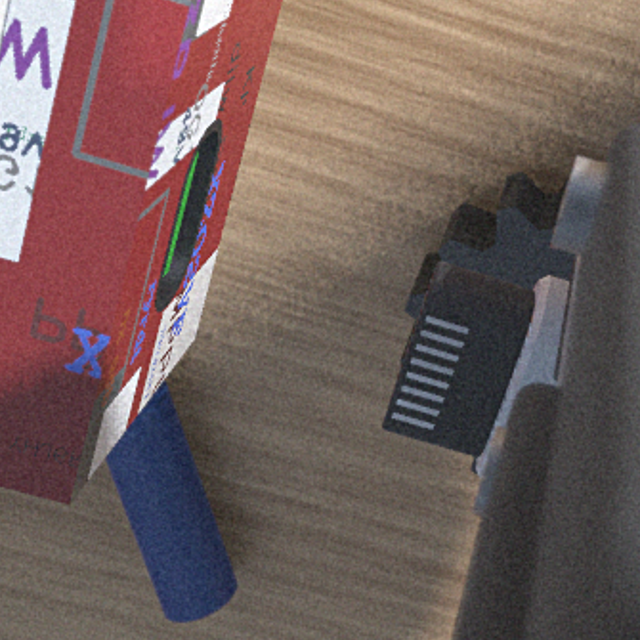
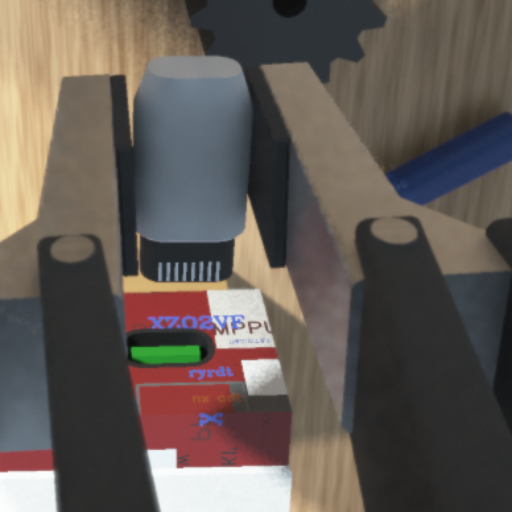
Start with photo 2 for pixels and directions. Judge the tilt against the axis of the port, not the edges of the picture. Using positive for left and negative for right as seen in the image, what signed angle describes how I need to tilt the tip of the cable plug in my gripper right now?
-2°
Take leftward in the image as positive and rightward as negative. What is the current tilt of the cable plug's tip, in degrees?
2°
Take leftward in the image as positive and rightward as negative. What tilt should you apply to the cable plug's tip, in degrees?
-2°
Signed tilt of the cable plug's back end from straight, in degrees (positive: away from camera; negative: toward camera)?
+2°
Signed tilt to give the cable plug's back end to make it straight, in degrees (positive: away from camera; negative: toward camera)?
-2°
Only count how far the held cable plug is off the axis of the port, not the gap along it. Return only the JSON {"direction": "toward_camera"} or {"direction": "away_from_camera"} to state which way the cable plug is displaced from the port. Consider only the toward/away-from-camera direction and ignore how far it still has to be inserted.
{"direction": "toward_camera"}
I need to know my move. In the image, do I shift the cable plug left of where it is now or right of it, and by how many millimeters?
Left of it, 3.4 mm
